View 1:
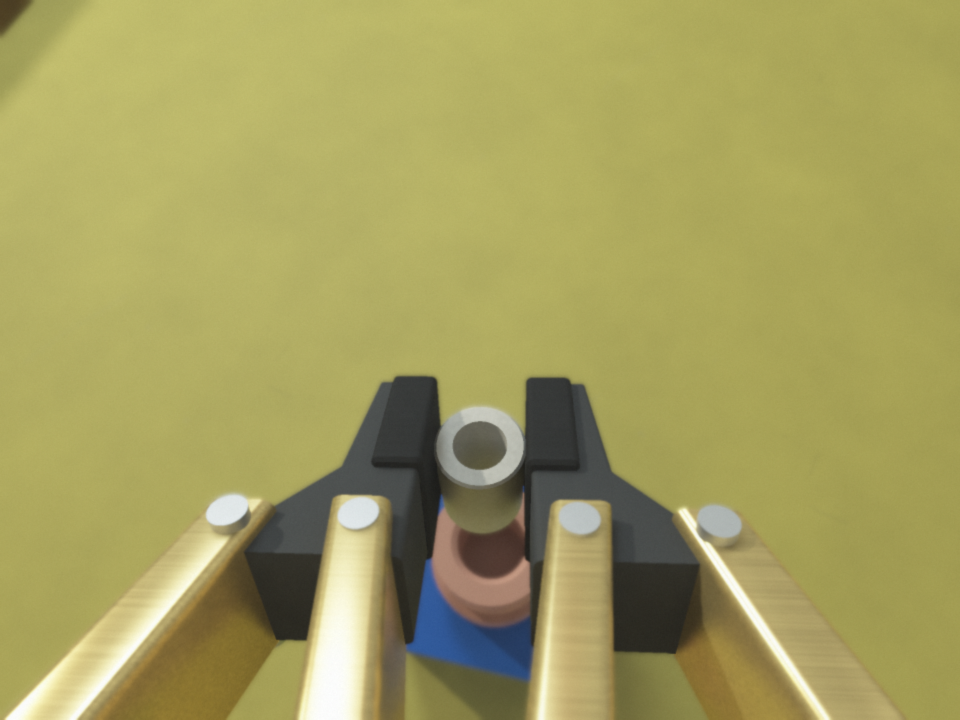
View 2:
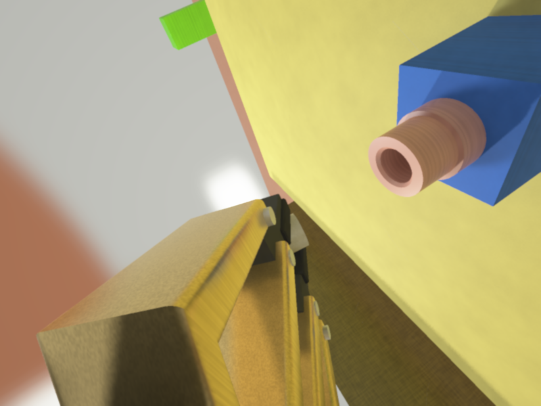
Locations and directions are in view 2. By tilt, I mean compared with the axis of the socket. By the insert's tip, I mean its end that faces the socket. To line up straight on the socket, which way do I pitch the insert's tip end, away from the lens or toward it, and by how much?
Away from the lens, 6°
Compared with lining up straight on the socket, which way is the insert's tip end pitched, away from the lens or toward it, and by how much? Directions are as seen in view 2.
Toward the lens, 6°
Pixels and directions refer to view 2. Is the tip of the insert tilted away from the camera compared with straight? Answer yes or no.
no
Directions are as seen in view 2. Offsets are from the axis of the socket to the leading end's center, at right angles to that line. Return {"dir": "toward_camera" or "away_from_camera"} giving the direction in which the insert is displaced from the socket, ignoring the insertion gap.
{"dir": "toward_camera"}
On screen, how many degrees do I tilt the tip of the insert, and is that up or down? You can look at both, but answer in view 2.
6°, up
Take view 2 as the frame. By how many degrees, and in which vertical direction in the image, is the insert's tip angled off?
6° down
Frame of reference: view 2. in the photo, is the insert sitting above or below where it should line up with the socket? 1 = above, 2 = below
2
